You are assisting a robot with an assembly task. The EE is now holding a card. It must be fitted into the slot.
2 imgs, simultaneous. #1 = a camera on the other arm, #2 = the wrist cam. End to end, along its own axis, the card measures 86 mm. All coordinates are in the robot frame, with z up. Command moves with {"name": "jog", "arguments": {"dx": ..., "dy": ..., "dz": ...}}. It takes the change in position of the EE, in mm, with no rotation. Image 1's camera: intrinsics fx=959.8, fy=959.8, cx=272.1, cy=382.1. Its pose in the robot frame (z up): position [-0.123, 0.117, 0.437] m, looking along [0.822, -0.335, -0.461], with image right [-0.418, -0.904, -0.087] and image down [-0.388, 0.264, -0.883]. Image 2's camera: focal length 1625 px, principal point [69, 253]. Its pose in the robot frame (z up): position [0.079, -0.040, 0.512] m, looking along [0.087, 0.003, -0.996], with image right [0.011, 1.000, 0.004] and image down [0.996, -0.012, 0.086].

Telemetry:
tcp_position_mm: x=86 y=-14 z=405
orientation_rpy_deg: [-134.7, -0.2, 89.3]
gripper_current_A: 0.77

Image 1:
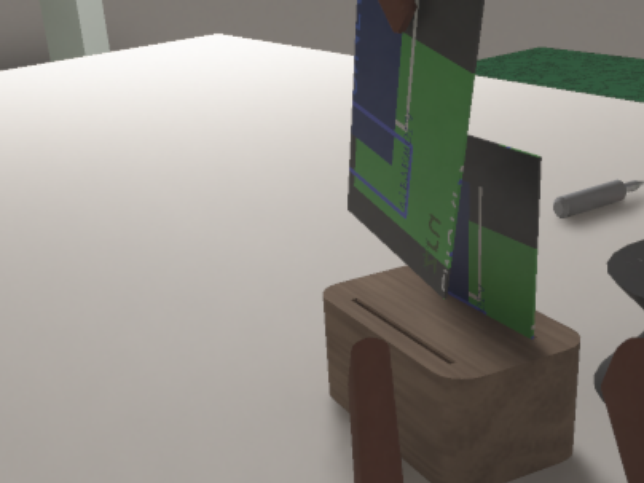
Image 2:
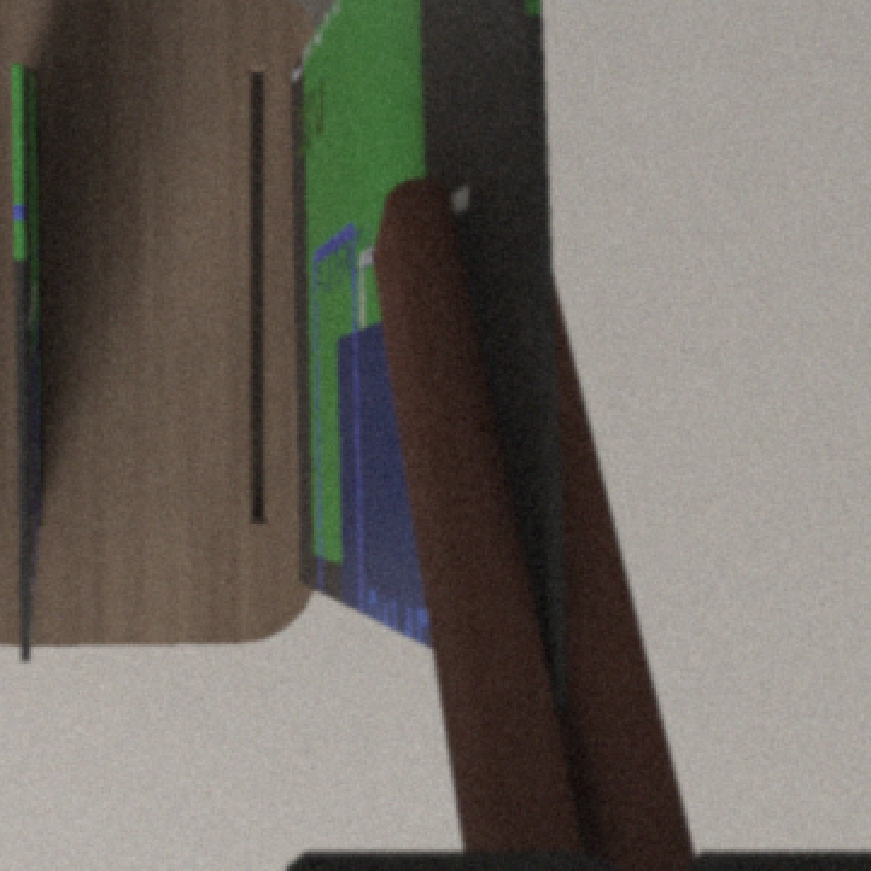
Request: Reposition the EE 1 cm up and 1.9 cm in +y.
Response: {"name": "jog", "arguments": {"dx": 0, "dy": 19, "dz": 10}}
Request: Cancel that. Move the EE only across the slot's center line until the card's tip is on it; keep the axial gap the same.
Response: {"name": "jog", "arguments": {"dx": 0, "dy": -1, "dz": 0}}
